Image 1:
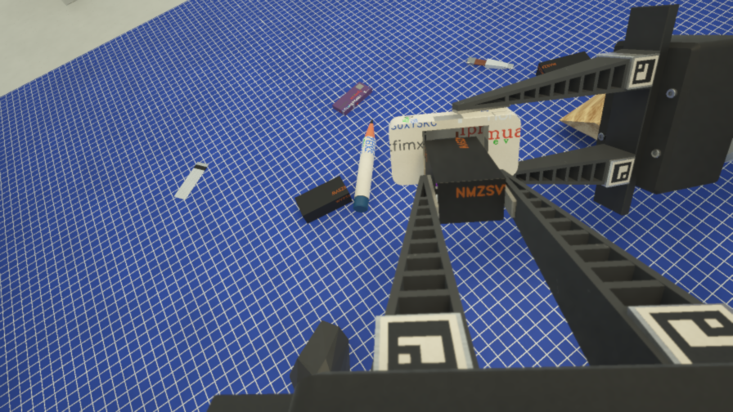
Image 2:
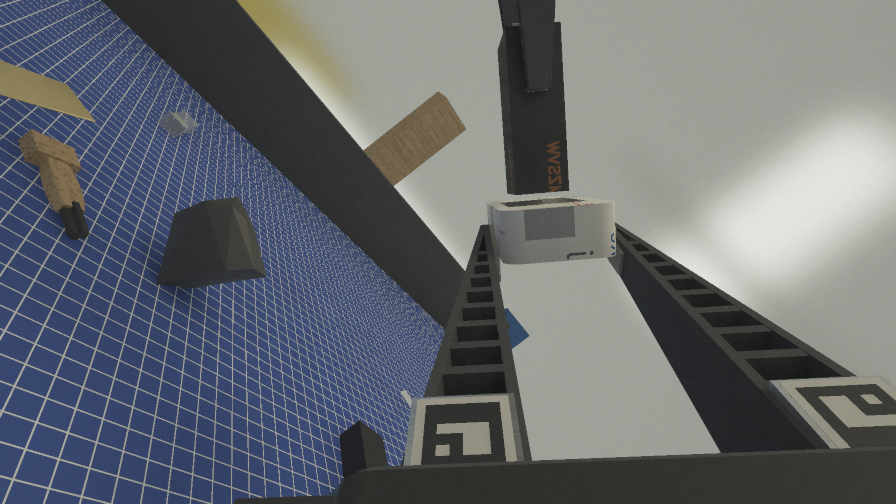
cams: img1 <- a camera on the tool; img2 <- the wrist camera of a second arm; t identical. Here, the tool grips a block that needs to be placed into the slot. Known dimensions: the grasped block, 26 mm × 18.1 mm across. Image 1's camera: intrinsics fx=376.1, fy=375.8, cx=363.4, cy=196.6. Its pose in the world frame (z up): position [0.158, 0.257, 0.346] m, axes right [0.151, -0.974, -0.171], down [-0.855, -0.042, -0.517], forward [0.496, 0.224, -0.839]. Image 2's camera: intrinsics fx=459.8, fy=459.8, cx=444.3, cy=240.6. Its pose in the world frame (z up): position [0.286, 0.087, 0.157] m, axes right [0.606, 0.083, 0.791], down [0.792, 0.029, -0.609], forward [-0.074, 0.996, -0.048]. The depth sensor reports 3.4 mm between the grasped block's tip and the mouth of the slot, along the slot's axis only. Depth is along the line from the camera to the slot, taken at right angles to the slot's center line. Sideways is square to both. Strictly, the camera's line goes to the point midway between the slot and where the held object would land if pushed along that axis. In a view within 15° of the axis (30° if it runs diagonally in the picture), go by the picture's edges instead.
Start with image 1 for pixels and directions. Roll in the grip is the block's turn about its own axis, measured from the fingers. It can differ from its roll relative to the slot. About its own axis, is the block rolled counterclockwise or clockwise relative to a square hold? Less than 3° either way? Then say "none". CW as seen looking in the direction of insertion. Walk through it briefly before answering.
Across its tip, its midline runs from (424, 157) to (475, 153)
Square in the fingers, that would run from (424, 157) to (475, 153)
So it's rolled about 0°
Final answer: none
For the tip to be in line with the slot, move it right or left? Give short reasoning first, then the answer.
Tip at (450, 155), slot at (455, 152)
Gap along the axis ≈ 3.4 mm
Pushed straight in, it lands at (449, 153)
Its miss has a component of 6.1 px left
Scale that way ≈ 1.97 px/mm
Offset = 6.1 / 1.97 = 3.1 mm
Final answer: right
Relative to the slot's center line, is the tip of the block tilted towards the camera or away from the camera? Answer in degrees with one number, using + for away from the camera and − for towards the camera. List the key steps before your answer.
If it were straight, the block would be seen about 21° from end-on
It's seen about 21° from end-on
Its tail end leans 21 - 21 = 0°
Final answer: 0
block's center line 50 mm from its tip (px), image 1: (467, 196)
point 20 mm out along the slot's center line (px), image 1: (461, 165)
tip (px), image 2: (535, 192)
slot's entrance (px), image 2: (538, 201)
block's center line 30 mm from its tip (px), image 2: (530, 108)
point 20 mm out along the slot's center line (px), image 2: (535, 145)
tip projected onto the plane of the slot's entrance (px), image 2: (536, 201)
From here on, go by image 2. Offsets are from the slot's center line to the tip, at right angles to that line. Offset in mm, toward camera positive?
-3.1 mm
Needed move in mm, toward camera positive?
3.1 mm
